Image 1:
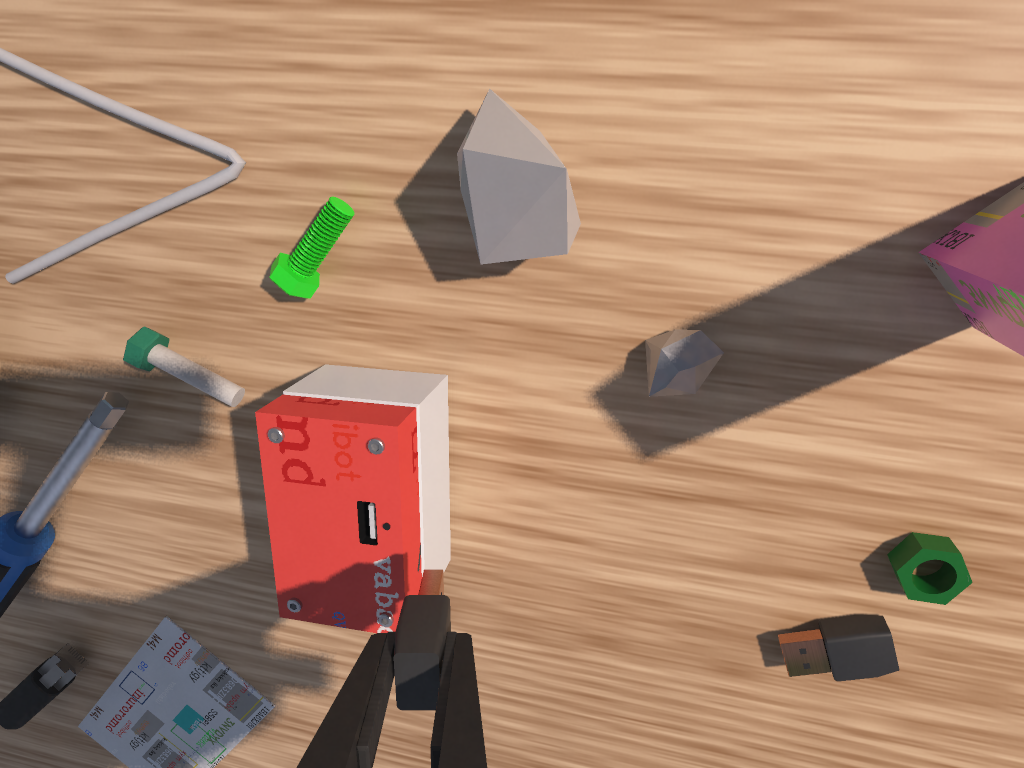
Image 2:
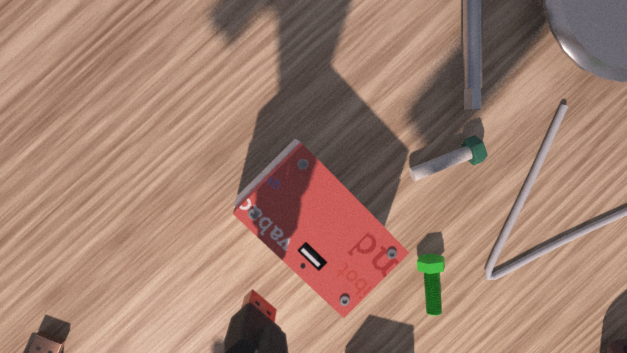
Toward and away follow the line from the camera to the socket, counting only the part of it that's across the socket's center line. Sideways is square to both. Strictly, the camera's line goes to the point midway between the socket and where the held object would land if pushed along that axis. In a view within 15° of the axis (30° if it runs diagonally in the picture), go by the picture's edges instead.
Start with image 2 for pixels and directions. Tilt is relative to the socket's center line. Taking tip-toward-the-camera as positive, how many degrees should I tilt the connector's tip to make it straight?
-8.9 degrees
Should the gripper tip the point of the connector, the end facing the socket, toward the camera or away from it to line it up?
Away from it
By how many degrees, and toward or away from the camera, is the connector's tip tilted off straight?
8.9 degrees, toward the camera.
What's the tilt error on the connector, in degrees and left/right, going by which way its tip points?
8.5° right
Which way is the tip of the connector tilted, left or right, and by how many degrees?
Right, 8.5 degrees
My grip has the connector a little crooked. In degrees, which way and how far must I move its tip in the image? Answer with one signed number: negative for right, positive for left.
8.5°
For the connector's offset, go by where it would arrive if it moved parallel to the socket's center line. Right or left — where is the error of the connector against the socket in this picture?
Left
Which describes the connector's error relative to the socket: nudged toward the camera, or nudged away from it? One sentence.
It's nudged away from the camera.
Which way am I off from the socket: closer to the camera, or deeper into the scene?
Deeper into the scene.
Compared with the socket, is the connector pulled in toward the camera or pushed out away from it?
Pushed out
